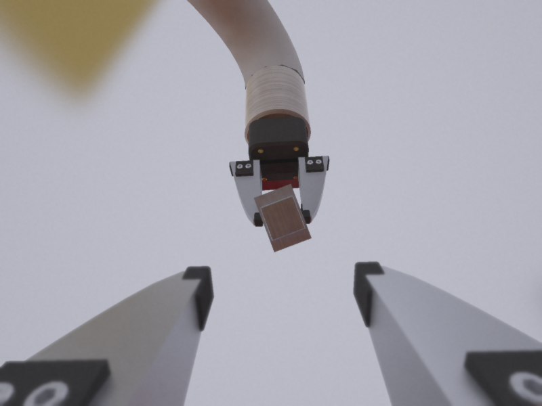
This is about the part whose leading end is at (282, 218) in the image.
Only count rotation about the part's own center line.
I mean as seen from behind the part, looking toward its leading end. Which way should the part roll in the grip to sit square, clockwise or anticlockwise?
Anticlockwise
